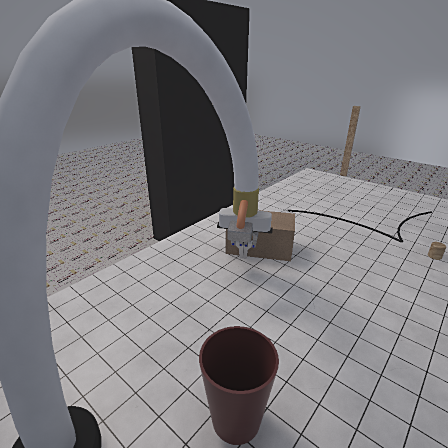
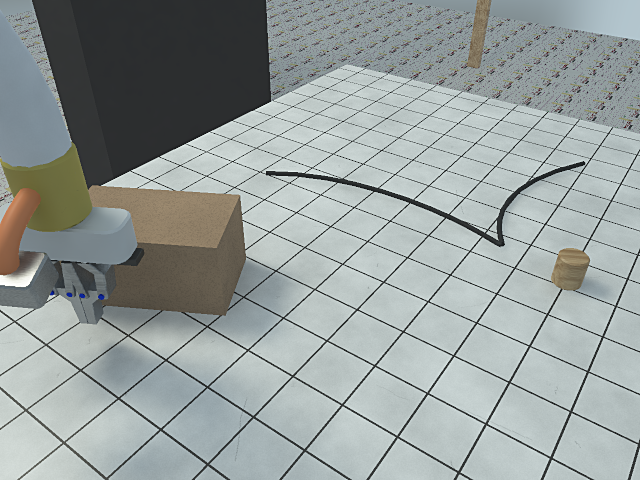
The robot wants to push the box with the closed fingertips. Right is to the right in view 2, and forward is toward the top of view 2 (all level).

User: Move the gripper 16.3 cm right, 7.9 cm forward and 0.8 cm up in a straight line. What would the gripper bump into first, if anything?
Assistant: The box
